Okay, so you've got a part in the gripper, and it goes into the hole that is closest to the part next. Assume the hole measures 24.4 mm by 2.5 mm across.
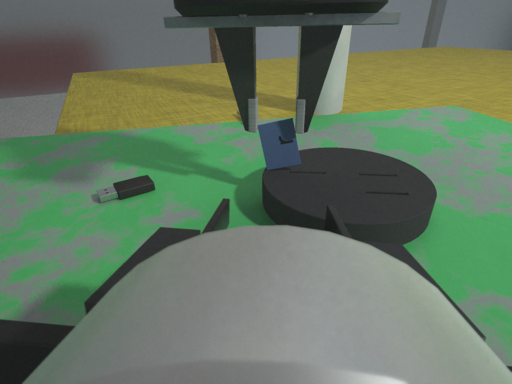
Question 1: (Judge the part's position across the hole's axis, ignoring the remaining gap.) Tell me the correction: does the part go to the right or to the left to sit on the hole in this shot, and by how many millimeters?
To the right, 16.0 millimeters
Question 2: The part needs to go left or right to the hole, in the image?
Right
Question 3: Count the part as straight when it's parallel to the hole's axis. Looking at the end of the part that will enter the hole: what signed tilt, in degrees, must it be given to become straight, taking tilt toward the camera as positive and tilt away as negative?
-9°
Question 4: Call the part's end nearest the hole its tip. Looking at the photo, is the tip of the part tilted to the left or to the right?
To the right.
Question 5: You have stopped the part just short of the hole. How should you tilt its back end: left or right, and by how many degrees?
Right, 13°
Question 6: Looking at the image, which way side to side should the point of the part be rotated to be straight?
Left
